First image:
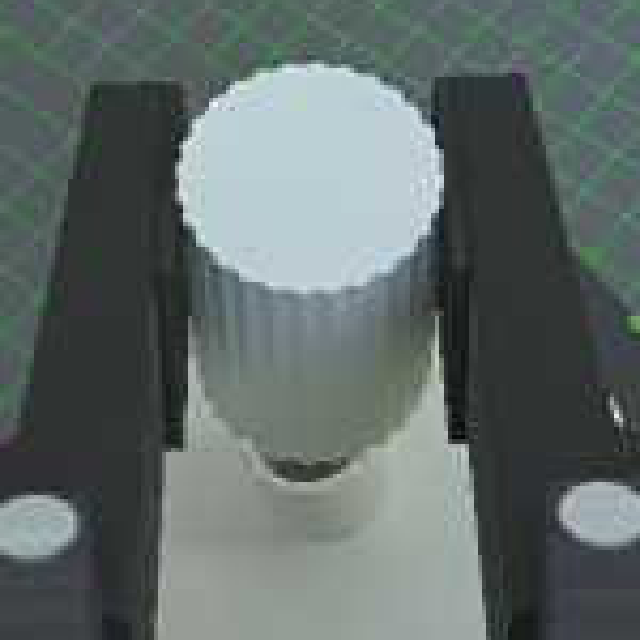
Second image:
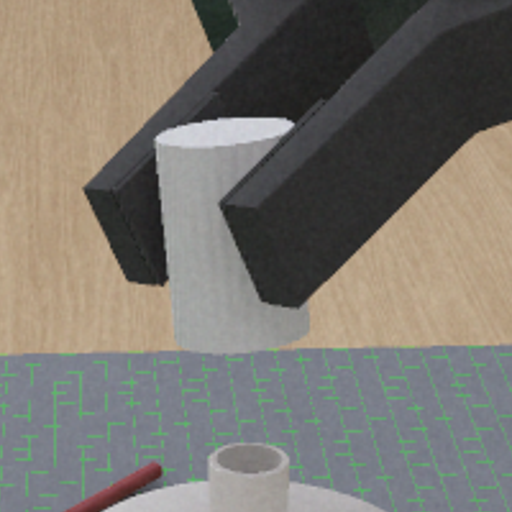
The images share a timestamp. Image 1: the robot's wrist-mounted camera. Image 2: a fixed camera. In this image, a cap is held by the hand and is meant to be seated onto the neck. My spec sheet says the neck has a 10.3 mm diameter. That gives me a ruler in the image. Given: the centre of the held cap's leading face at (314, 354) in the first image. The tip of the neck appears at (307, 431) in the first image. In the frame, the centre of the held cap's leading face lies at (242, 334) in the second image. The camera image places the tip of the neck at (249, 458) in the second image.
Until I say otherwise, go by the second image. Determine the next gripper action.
Tilt the cap's tail end 6° right and 6° closer to the camera, pivoting on its leading end. Move the cap 1.2 mm right and 3.2 mm closer to the camera. Then guide it straight on.
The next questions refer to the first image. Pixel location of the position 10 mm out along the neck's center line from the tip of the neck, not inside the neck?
(286, 374)
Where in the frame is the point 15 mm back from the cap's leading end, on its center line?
(312, 252)
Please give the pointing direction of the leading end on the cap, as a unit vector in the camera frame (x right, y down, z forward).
[0.01, 0.57, 0.82]
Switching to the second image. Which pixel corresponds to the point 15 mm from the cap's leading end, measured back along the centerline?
(232, 215)
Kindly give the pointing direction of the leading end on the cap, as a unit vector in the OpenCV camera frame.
[0.10, 0.91, 0.41]
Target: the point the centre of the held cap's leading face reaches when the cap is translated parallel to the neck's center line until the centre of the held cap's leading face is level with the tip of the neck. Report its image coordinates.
(240, 448)
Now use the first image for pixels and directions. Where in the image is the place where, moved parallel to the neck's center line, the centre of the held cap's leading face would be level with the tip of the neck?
(346, 446)
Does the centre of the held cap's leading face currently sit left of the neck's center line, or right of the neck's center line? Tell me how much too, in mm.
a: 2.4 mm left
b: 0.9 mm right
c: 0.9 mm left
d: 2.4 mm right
d
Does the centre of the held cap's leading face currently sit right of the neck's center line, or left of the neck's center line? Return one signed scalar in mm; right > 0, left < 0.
2.4
